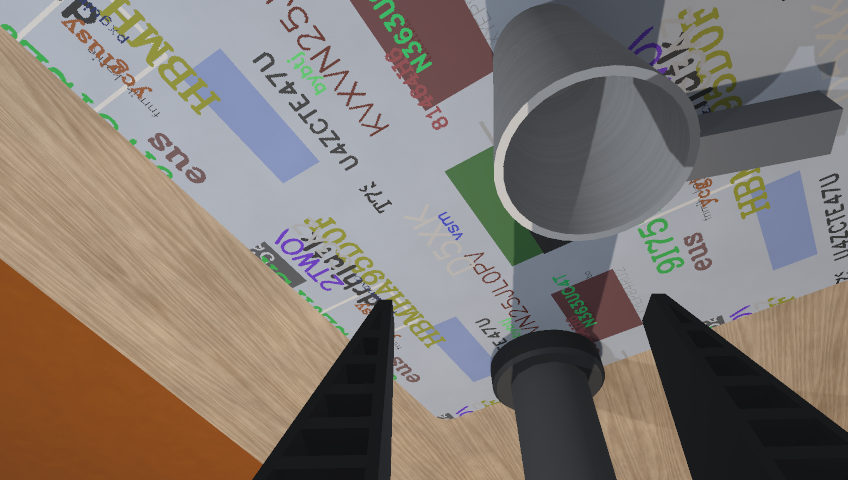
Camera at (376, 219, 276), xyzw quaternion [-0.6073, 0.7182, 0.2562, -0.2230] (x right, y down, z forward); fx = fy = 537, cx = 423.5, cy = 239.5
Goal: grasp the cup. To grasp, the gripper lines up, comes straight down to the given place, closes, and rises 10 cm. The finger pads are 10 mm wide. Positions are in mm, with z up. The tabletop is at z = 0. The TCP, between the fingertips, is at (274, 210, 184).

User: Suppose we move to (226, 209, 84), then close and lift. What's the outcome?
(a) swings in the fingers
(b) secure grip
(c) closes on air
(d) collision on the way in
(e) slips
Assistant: d

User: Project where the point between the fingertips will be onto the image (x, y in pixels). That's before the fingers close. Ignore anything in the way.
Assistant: (495, 217)

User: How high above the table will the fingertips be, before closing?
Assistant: 84 mm
